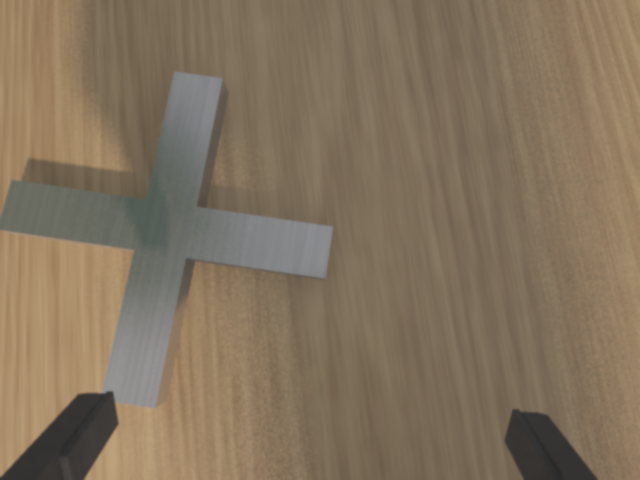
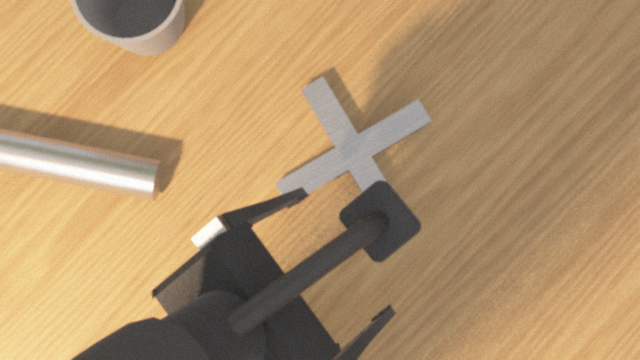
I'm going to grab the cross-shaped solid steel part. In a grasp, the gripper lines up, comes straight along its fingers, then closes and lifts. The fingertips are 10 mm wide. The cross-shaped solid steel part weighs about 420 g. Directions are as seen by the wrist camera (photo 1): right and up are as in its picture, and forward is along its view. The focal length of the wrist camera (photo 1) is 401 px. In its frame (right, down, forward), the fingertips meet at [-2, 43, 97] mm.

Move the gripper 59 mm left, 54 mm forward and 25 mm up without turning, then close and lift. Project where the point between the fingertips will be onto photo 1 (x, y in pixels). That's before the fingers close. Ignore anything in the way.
[157, 286]

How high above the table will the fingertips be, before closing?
9 mm

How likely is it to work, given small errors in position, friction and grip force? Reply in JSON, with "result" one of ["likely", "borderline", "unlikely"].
{"result": "likely"}

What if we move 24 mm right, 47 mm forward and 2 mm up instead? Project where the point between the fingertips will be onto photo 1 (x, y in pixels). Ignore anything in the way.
[382, 351]

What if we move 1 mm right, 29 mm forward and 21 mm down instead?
[318, 440]

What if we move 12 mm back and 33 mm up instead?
[311, 286]

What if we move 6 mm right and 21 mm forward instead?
[333, 384]

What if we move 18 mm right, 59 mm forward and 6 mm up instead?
[360, 334]

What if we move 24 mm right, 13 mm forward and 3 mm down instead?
[400, 407]

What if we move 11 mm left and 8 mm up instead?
[266, 381]
